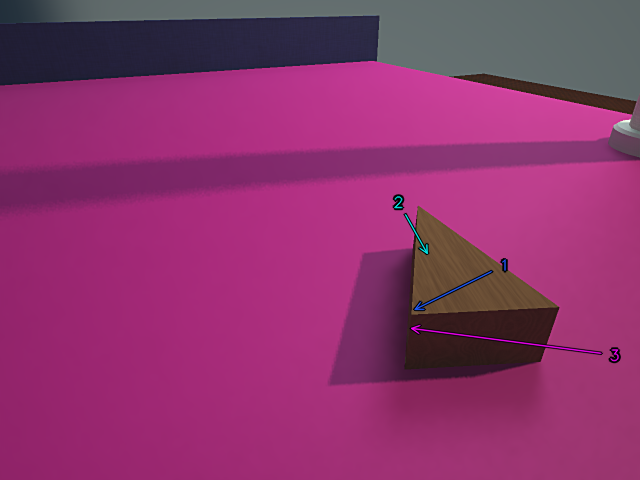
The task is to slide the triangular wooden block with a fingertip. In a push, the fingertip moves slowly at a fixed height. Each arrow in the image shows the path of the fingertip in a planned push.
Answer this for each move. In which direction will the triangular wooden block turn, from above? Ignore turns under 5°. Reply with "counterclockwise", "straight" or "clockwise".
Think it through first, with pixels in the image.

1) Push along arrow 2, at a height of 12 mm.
Center of mass: [452, 291]
Path: [405, 214] to [427, 253]
The line of the push goes through the center of mass.
That leaves almost no lever to turn it.
Answer: straight
